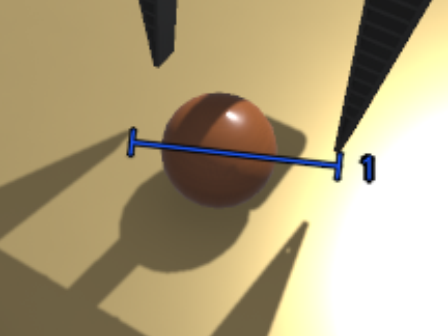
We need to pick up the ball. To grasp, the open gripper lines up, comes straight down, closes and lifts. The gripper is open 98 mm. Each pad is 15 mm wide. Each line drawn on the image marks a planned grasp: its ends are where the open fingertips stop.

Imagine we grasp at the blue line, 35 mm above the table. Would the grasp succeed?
Yes
